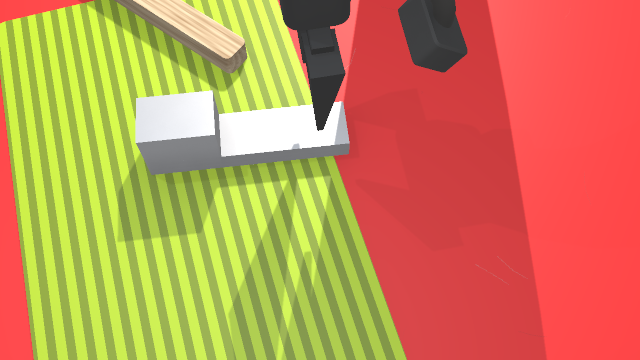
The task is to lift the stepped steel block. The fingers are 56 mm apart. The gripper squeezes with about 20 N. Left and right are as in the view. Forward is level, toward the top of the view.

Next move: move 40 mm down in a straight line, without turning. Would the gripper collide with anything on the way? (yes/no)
no
